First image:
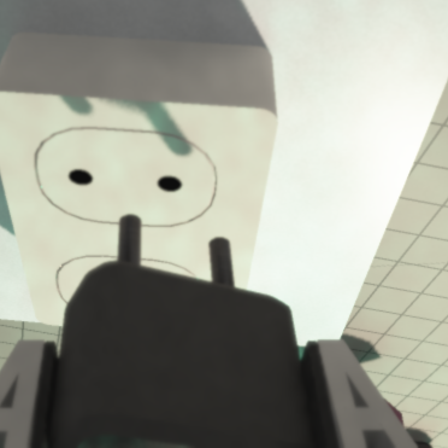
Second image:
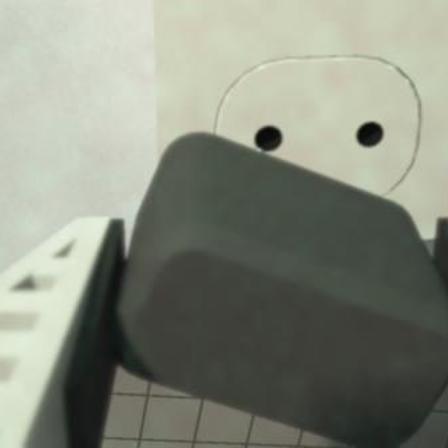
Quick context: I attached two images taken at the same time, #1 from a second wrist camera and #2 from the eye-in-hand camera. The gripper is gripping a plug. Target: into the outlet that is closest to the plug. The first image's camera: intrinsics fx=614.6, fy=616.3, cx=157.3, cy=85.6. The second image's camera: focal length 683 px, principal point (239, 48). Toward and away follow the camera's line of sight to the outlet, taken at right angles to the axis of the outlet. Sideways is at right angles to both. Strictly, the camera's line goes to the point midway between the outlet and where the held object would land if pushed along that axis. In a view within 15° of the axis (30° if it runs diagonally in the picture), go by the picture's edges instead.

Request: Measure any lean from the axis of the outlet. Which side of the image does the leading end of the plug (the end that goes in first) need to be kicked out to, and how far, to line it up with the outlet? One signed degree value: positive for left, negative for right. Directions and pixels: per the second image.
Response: 5°

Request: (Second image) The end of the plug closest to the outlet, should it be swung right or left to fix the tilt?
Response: It should be swung left.

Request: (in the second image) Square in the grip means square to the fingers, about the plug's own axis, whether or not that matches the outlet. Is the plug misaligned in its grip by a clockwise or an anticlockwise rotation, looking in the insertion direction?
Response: Clockwise

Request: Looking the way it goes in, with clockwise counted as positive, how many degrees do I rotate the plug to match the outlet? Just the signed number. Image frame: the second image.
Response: -22

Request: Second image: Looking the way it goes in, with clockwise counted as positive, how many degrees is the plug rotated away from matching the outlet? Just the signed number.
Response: +22

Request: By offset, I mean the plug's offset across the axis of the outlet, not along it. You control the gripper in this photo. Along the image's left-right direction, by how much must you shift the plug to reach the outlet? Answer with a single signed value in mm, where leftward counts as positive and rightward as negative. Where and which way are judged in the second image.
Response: -10.8 mm

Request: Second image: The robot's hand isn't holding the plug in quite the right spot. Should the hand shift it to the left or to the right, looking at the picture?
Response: It should shift it to the right.

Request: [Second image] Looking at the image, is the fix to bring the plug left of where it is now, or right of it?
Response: The fix is to bring it right.
